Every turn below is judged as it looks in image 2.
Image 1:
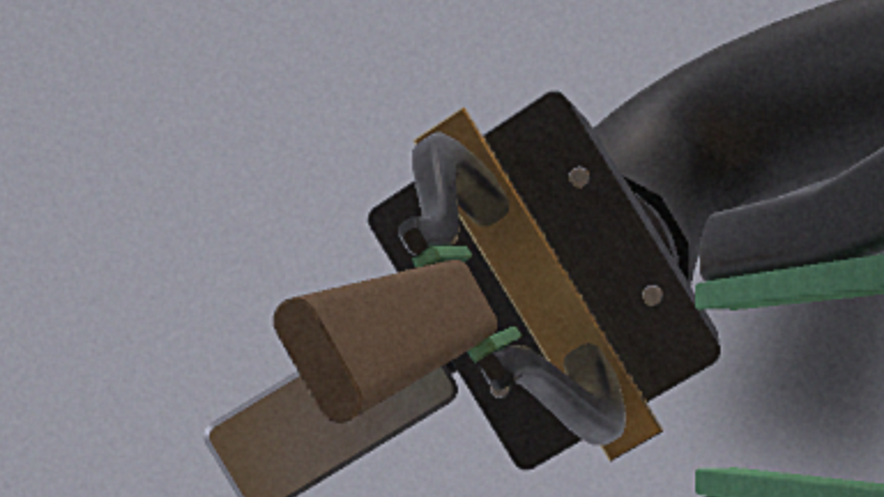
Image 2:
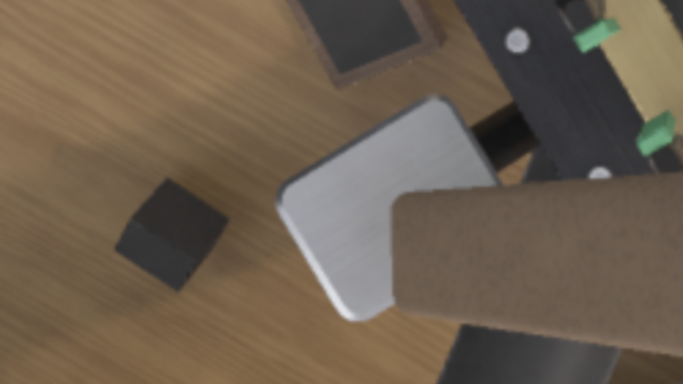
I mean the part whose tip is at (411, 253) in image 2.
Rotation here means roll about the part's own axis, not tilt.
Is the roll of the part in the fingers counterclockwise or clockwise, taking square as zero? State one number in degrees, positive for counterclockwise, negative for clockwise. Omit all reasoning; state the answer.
2
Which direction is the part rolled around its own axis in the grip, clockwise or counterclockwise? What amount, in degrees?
Counterclockwise, 2°
